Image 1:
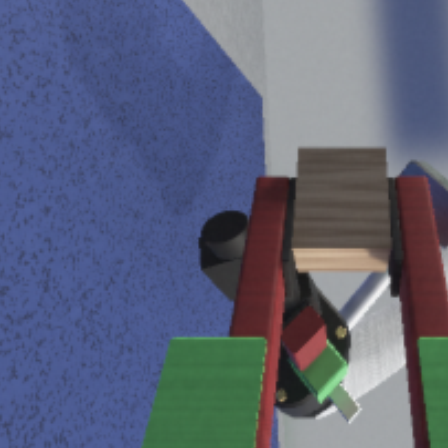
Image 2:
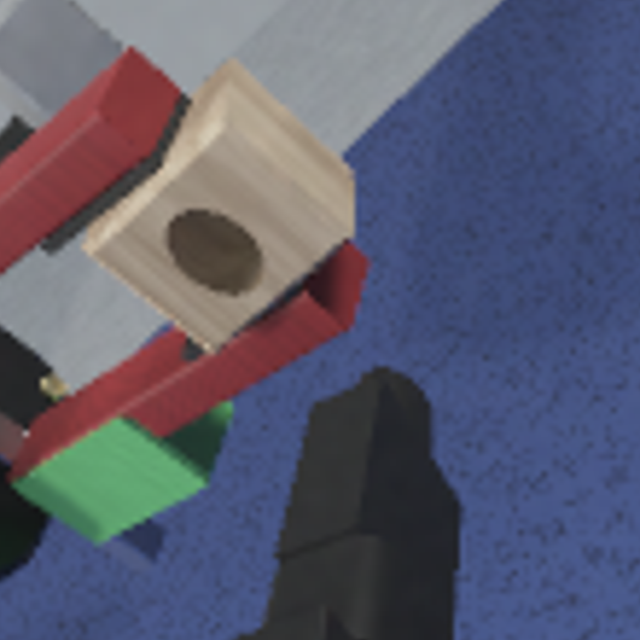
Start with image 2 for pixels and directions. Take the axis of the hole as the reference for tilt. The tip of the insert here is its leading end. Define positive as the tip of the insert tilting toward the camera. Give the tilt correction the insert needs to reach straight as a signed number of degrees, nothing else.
3
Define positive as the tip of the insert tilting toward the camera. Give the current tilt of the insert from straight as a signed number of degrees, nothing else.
-3
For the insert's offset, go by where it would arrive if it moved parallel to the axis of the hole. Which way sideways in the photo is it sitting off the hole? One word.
right
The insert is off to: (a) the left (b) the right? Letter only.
b
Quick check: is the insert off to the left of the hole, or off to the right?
It's off to the right.
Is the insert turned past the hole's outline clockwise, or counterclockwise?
clockwise
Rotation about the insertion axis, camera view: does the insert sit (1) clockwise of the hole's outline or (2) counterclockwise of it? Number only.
1
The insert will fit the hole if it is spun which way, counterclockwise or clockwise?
counterclockwise
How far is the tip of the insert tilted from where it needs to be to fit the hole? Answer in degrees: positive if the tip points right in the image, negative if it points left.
+7°
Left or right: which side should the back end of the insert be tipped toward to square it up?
Right
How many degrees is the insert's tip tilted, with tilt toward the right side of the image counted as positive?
7°
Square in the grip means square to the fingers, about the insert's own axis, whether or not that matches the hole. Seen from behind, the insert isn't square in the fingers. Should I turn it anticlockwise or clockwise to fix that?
clockwise
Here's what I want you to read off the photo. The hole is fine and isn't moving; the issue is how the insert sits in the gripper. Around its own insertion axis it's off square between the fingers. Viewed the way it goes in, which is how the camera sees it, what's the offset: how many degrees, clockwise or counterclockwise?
29 degrees counterclockwise
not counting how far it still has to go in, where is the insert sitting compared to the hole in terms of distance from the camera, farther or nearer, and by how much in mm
farther, 23 mm
